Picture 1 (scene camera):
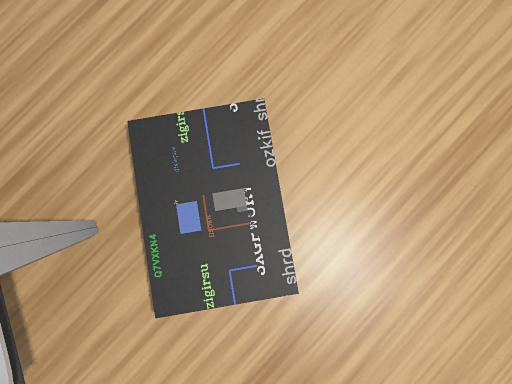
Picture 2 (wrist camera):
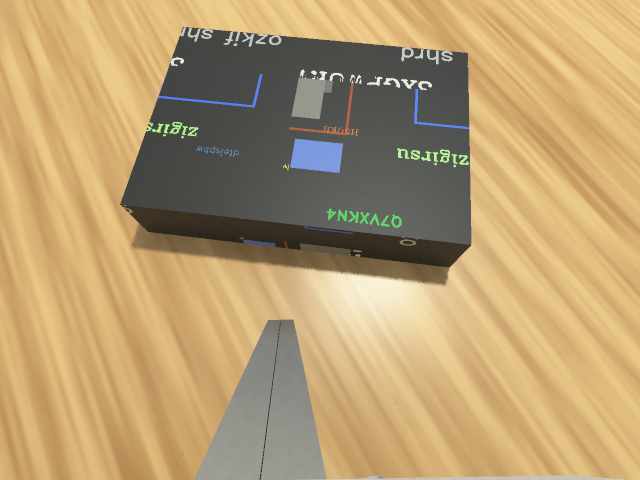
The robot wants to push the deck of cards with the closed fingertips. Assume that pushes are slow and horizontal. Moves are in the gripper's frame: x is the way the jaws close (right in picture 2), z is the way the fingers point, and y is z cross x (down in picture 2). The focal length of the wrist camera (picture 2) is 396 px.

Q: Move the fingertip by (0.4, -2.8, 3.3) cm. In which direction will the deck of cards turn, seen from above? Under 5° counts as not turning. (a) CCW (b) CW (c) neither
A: c
